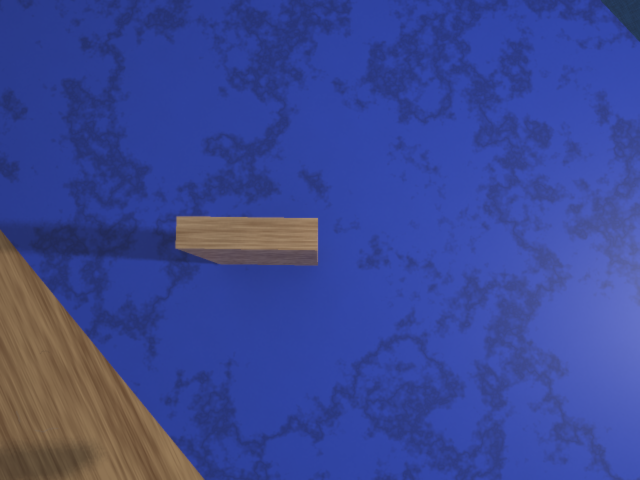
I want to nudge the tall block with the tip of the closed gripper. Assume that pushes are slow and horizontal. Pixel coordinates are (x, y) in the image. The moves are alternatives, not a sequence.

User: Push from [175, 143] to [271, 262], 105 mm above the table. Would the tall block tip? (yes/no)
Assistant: yes

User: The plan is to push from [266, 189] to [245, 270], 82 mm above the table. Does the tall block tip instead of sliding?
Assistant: Yes
